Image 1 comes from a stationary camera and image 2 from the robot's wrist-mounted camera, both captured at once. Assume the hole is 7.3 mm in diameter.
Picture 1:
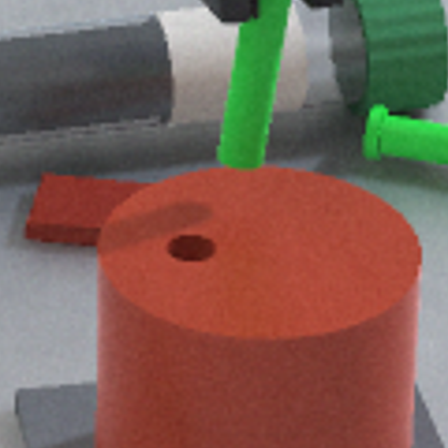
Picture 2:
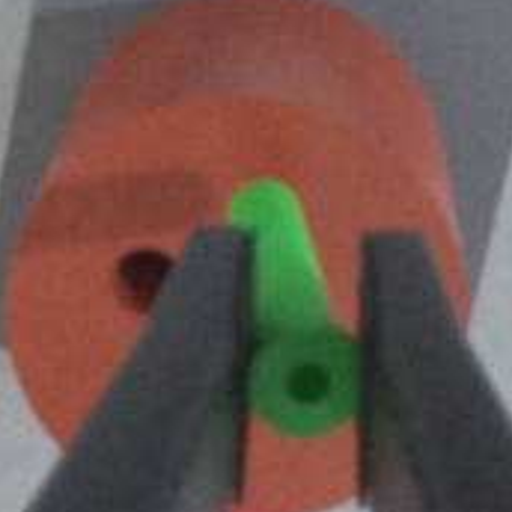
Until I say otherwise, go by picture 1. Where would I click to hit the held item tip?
[240, 159]

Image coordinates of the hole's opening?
[191, 248]

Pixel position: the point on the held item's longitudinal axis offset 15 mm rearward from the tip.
[256, 67]

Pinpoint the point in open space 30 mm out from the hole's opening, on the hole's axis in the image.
[195, 66]

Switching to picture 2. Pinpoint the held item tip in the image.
[263, 213]

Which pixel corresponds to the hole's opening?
[146, 281]

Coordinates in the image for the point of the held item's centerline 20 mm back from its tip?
[288, 306]

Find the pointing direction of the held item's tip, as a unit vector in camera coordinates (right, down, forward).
[-0.14, -0.18, 0.97]

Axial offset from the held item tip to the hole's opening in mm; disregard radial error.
6.7 mm

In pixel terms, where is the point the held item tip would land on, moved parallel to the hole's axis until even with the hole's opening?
[266, 187]

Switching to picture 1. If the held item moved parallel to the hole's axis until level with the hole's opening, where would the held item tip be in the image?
[238, 198]

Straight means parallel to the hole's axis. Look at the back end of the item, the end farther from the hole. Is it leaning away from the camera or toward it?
Away

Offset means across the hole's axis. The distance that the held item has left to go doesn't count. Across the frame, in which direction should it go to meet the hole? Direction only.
left

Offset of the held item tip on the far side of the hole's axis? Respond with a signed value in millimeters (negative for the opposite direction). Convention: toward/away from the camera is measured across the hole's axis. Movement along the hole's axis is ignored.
+14.1

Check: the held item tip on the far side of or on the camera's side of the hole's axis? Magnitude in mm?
far side, 14.1 mm

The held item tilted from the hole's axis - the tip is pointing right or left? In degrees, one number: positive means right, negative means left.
-7

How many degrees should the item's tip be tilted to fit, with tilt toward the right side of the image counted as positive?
7°

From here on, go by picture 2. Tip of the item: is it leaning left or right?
Left.
